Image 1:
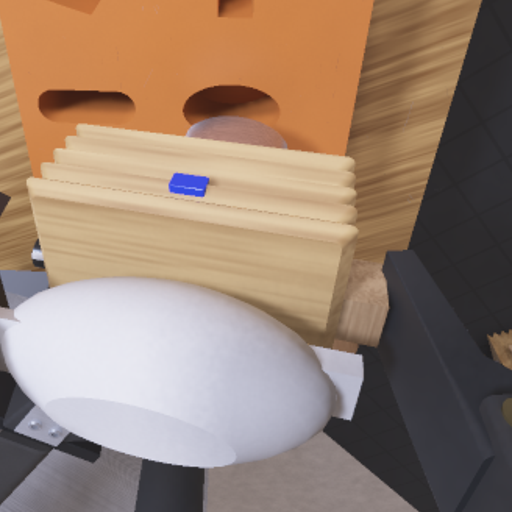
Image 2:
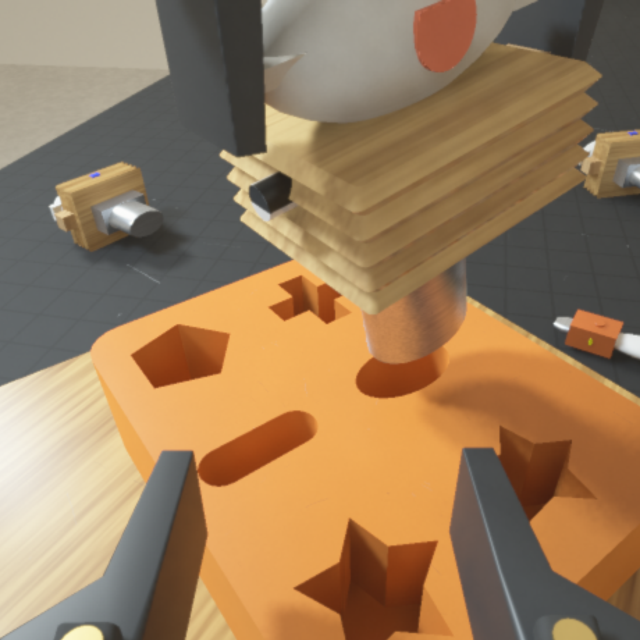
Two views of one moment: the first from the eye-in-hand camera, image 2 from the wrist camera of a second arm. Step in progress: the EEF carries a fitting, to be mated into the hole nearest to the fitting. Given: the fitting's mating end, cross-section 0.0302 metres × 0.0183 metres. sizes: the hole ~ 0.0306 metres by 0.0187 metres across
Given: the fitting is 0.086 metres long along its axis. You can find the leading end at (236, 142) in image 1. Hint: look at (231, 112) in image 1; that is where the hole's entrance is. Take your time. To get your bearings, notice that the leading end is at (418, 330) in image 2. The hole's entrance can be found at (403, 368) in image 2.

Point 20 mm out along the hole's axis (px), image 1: (230, 144)
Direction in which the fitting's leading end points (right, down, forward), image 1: [0.23, -0.52, 0.83]
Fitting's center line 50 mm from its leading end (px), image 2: (402, 152)
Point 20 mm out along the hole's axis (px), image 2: (407, 309)
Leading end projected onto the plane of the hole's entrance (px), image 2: (415, 370)
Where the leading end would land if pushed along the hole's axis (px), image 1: (236, 120)
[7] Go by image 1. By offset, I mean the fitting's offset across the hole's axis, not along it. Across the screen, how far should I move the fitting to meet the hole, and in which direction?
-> 1.7 mm to the left
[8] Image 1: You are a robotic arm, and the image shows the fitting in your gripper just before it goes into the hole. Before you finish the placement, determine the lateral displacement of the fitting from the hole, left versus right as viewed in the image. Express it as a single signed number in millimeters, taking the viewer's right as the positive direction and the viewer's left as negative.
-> +1.7 mm
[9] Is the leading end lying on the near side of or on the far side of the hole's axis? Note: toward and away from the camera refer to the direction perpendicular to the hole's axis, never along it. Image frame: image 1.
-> Far side
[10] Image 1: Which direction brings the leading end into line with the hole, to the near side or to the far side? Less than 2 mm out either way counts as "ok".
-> Near side
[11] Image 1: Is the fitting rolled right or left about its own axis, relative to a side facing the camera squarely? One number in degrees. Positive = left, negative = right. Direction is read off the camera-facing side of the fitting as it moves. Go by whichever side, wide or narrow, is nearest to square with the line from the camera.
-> +13.8
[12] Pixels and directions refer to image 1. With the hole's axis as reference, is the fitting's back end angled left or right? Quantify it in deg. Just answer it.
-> Left, 9.8°
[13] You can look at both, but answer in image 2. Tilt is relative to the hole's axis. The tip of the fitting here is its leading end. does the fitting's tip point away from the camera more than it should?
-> yes
